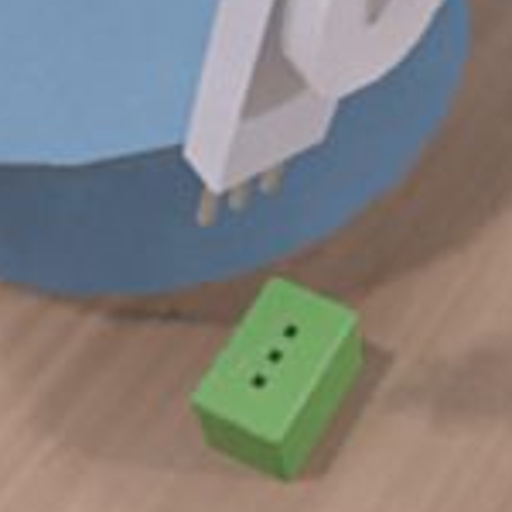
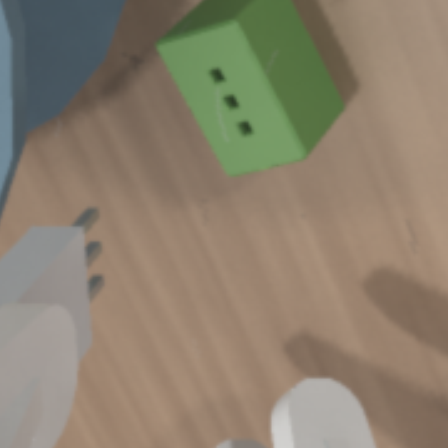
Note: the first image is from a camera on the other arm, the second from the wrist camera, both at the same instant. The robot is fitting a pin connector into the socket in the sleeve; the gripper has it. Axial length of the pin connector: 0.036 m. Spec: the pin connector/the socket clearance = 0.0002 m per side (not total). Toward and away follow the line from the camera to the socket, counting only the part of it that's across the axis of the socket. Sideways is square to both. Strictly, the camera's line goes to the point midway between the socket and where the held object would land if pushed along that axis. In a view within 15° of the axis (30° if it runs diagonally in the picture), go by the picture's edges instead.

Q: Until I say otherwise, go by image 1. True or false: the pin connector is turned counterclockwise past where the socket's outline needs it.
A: False

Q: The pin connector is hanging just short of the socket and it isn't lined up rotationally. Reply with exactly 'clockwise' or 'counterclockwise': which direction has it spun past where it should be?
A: clockwise

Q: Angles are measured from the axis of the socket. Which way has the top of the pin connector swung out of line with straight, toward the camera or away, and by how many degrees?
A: Toward the camera, 7°

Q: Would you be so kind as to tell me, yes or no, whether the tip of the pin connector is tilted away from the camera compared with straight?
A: Yes

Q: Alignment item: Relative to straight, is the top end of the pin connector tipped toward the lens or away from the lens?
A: The top end is tipped 7° toward the lens.

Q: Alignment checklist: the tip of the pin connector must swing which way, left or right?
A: right

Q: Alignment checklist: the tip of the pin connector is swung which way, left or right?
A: left

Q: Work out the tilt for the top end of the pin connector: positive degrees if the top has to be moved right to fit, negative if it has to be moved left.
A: -17°
